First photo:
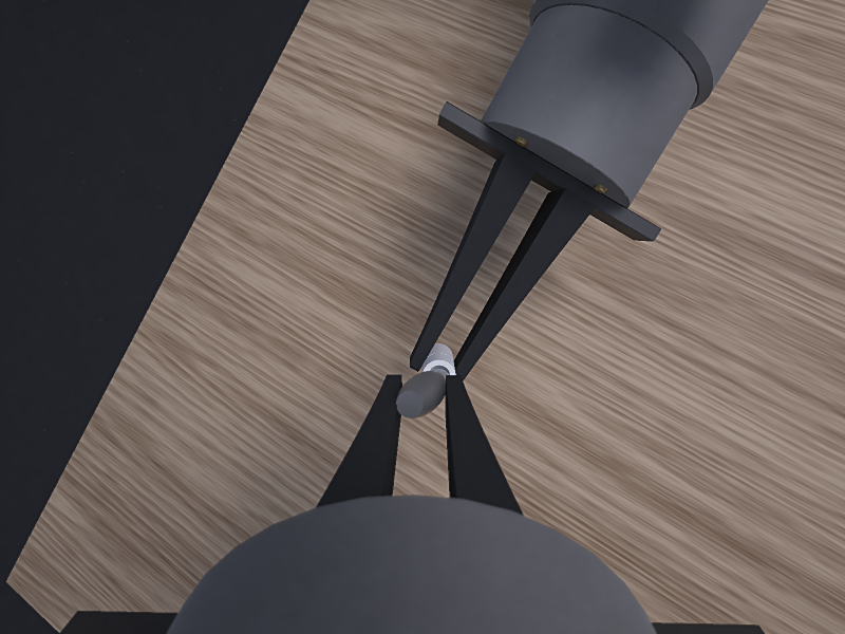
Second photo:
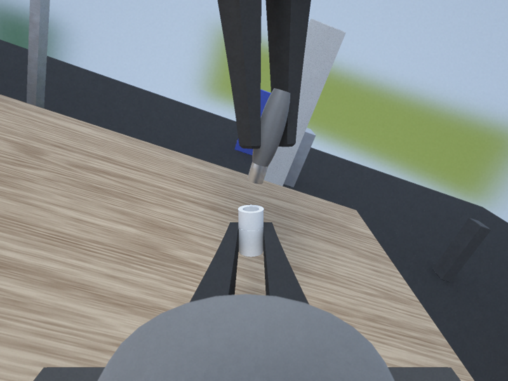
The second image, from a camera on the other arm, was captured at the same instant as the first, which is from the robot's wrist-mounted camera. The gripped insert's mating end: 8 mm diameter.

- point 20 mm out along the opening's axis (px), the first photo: (440, 394)

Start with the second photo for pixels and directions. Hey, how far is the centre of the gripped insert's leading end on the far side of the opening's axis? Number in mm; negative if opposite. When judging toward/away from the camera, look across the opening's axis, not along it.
-3.7

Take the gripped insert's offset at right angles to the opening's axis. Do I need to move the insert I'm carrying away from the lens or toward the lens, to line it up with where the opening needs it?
I need to move it away from the lens.
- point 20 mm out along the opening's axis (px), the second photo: (250, 170)
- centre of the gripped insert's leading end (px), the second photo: (255, 181)
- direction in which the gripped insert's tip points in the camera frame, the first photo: [0.23, -0.03, 0.97]
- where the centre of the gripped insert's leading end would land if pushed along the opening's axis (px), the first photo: (439, 365)
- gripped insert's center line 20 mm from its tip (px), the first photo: (428, 389)
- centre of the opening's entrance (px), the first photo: (439, 375)
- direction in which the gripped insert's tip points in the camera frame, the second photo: [-0.28, 0.91, 0.30]
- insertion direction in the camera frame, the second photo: [0.00, 0.97, 0.25]
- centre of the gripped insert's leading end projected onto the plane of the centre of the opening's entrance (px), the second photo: (255, 211)

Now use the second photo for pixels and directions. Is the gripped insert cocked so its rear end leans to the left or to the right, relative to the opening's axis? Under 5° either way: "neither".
right

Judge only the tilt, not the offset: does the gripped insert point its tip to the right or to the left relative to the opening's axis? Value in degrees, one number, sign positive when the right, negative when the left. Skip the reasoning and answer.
-16.0
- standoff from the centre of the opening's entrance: 15.4 mm
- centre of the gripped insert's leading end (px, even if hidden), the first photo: (439, 379)
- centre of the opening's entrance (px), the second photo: (250, 208)

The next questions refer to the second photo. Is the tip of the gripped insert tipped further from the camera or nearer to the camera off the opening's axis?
further
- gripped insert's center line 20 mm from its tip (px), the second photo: (266, 141)
